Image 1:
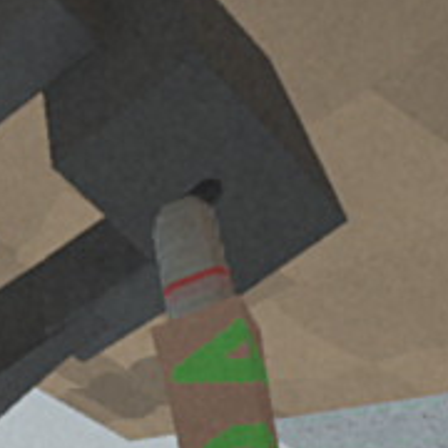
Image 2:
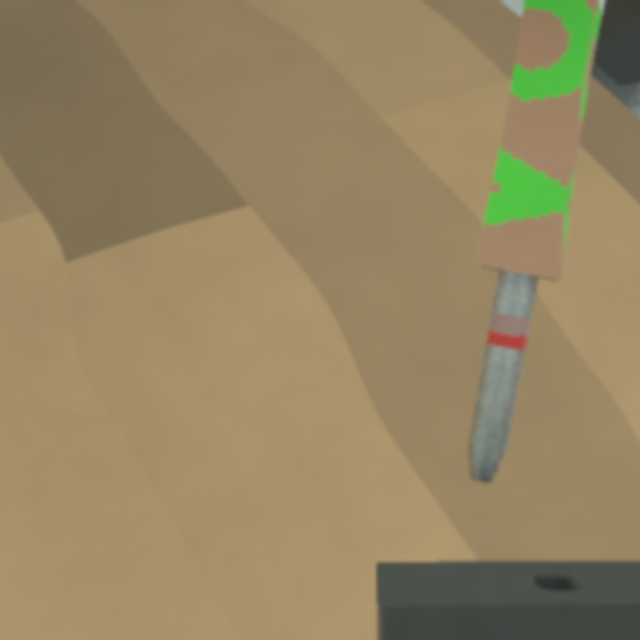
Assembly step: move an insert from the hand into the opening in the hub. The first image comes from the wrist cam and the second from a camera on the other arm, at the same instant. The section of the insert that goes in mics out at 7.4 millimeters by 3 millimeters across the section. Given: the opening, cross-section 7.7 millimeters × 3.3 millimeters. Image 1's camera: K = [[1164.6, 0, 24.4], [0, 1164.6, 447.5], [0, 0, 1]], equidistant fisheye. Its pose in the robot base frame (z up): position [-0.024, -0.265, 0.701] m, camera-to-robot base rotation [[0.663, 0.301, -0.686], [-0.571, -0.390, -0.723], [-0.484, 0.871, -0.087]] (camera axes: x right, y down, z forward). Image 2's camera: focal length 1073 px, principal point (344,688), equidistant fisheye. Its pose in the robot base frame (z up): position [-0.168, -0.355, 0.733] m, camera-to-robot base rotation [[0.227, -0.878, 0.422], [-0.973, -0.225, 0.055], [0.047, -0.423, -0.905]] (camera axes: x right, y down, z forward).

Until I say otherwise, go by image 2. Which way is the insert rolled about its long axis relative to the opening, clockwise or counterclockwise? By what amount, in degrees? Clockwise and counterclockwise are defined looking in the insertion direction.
14° clockwise
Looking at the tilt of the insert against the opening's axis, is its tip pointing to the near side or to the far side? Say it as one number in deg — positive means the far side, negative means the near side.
6
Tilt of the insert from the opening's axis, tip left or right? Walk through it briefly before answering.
Tip at (482,477)
30 mm back along its center line: (542,141)
If it were straight, that would be at (478,142)
The difference has a component of 64.4 px right
At about 11.66 px/mm, that's 64.4 / 11.66 = 5.5 mm
Its back end leans asin(5.5 / 30) = 11° that way, so its tip points left
Final answer: Left
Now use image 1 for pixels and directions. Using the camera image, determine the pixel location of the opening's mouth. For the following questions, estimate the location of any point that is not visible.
(197,200)
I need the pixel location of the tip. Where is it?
(179,205)
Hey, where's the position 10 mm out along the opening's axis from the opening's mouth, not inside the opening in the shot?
(210,246)
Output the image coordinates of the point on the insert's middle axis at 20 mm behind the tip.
(208,341)
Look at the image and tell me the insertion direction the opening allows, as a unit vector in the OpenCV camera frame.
[-0.04, -0.70, 0.71]
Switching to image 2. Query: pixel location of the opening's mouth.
(556,582)
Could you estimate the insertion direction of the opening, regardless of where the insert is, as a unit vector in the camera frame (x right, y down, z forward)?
[0.02, 0.96, 0.27]
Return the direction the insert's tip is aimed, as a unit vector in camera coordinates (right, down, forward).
[-0.15, 0.91, 0.38]
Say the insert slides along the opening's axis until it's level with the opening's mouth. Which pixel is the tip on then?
(482,581)
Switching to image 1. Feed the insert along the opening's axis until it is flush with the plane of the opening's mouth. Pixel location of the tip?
(168,163)
